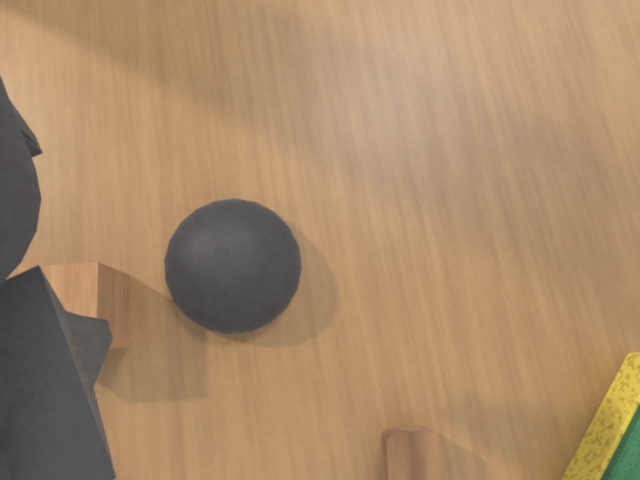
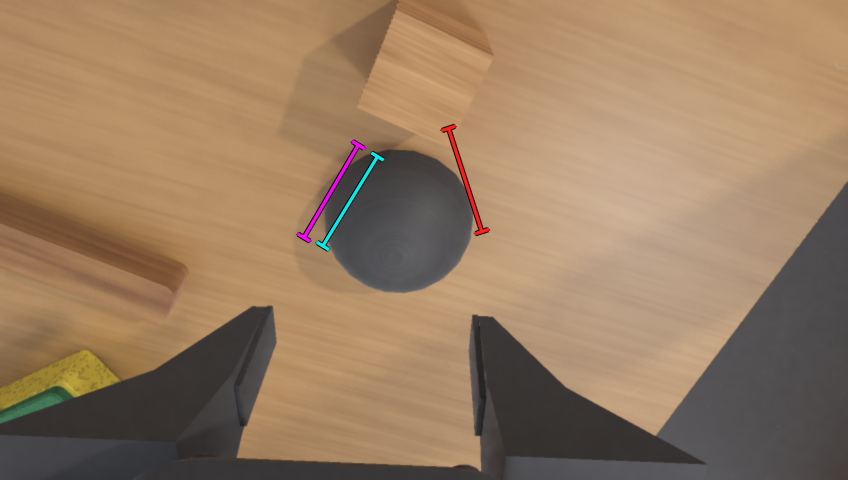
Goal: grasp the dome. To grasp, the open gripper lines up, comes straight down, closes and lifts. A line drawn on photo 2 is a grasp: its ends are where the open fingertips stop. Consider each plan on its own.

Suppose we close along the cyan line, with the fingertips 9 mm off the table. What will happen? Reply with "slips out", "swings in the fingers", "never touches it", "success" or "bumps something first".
bumps something first

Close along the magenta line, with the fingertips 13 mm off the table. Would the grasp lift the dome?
No.
